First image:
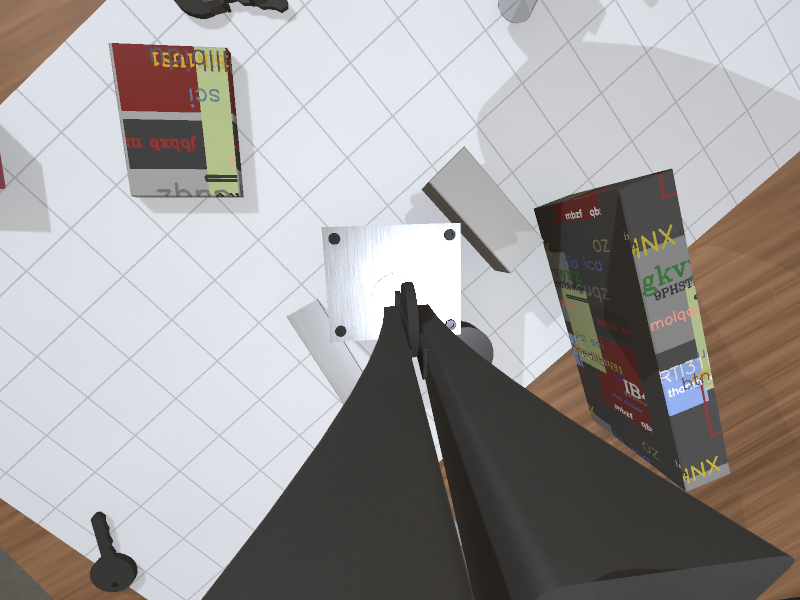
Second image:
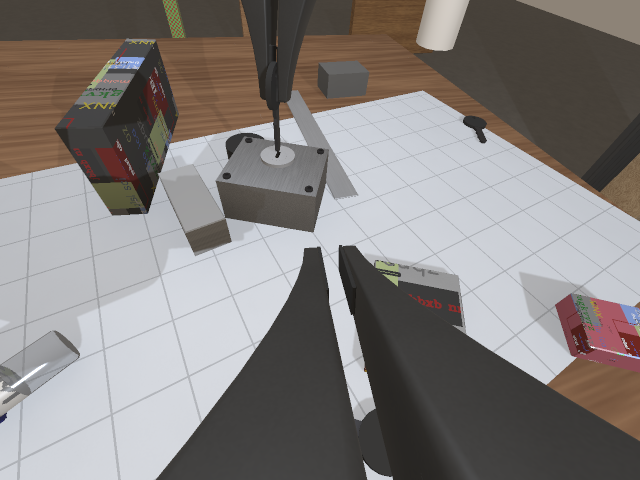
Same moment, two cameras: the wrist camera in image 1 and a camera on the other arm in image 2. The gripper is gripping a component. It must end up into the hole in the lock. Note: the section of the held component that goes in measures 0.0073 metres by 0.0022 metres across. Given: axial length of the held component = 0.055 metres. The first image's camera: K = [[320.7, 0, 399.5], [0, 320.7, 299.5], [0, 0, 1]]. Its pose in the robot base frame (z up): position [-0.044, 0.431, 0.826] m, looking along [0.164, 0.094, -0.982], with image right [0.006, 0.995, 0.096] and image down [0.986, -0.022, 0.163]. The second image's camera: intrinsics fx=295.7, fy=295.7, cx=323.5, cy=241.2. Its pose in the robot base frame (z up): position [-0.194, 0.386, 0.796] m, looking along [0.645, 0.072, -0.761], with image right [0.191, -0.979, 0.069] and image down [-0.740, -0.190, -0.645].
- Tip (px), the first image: (397, 299)
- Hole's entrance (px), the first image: (397, 298)
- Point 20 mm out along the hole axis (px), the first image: (401, 305)
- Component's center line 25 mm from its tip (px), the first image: (403, 309)
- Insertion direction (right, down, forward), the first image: [-0.10, -0.16, 0.98]
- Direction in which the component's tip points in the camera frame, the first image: [-0.09, -0.16, 0.98]
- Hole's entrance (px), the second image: (277, 154)
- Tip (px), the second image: (277, 150)
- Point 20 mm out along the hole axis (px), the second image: (276, 128)
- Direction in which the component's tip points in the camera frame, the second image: [-0.07, 0.64, 0.76]
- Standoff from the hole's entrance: 3.1 mm
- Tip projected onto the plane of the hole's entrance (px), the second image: (278, 154)
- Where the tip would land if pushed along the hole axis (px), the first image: (397, 298)
